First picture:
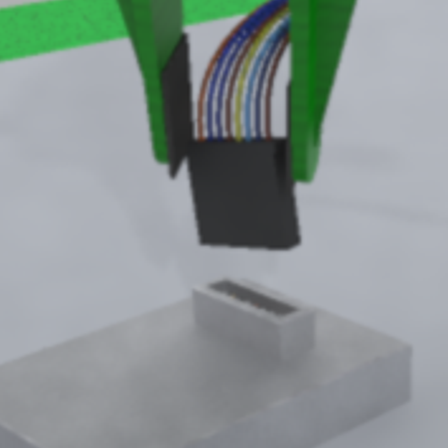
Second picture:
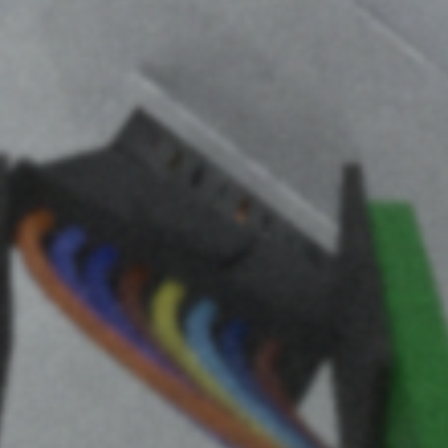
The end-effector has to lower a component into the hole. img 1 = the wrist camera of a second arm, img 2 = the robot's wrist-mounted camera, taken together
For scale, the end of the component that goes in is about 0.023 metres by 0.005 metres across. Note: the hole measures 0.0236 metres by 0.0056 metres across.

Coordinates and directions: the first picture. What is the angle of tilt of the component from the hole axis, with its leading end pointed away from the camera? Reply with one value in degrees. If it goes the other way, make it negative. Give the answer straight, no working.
-6.9
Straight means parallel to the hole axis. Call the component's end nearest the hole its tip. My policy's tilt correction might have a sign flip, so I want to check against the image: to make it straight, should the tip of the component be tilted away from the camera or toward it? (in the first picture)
The tip should be tilted away from the camera.
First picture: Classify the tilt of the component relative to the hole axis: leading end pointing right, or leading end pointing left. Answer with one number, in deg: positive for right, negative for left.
5.7
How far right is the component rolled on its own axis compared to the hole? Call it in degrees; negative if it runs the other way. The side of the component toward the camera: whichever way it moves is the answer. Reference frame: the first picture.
10.0
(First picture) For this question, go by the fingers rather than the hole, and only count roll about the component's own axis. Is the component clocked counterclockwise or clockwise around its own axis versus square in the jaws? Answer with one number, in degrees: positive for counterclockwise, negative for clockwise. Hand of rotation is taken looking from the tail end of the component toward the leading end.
-26.0
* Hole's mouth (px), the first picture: (252, 297)
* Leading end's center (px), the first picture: (249, 245)
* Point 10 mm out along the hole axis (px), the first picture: (250, 252)
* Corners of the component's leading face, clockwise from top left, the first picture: (199, 245), (215, 239), (301, 245), (286, 251)
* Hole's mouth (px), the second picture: (228, 213)
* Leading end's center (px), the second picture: (218, 243)
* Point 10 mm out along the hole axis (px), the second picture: (220, 239)
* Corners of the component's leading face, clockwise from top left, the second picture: (107, 145), (361, 287), (330, 342), (79, 200)
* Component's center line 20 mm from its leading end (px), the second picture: (161, 279)
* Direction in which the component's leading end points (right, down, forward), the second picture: [0.09, -0.17, 0.98]
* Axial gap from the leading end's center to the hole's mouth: 11.5 mm
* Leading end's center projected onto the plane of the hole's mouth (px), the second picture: (227, 214)
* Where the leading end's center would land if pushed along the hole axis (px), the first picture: (251, 297)
